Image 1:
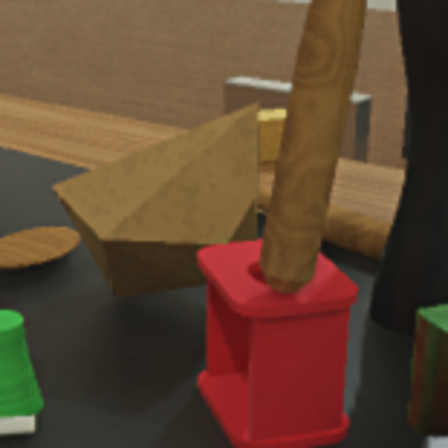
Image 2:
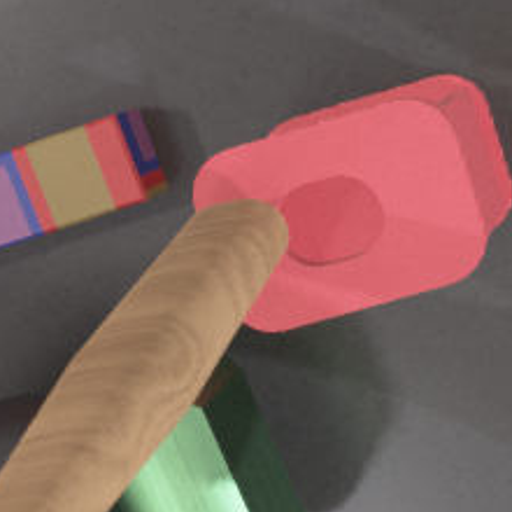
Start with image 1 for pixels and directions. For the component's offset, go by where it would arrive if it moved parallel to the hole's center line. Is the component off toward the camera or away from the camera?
toward the camera

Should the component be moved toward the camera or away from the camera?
away from the camera

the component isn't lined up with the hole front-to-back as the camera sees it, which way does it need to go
back, away from the camera

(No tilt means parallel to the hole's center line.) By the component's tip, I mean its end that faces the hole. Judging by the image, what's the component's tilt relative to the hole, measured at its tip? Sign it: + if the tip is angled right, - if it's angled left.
-9°

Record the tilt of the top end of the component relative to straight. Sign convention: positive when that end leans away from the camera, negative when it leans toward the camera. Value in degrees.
3°

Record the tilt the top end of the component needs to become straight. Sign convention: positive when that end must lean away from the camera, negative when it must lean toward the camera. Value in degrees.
-3°

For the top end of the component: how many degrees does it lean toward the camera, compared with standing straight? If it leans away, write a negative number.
-3°

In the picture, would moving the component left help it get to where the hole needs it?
Yes

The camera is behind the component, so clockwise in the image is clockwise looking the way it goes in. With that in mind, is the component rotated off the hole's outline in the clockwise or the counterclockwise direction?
It's rotated off in the clockwise direction.

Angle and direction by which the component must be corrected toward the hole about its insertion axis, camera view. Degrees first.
5° counterclockwise
